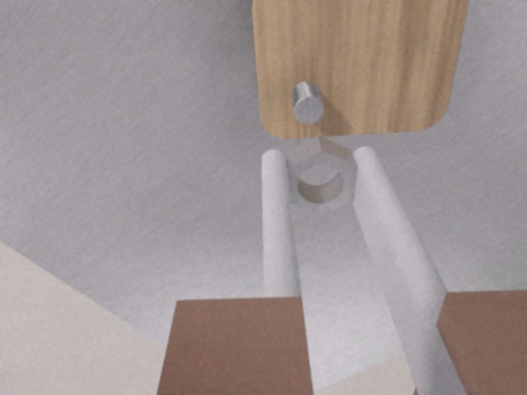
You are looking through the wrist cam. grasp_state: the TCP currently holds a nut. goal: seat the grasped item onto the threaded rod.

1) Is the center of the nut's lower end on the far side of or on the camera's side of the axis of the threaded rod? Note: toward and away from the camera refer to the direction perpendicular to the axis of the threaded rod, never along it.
Far side

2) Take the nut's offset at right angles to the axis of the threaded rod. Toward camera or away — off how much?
0.9 mm away from the camera.

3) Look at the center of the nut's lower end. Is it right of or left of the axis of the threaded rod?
Left

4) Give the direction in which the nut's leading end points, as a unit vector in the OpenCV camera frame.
[0.03, -0.56, 0.83]

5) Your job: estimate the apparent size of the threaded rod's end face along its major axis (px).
30

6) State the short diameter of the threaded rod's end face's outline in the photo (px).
27

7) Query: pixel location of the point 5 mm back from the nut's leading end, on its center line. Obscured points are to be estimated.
(319, 177)

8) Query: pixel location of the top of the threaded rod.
(309, 110)

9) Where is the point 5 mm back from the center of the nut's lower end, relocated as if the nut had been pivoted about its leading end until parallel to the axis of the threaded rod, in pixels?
(319, 177)

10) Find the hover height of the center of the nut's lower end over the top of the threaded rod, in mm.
34.7

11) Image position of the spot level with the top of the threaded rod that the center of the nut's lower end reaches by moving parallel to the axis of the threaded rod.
(305, 114)

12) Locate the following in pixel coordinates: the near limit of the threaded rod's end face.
(305, 97)

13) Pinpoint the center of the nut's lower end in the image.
(317, 167)

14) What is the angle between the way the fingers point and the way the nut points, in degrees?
2
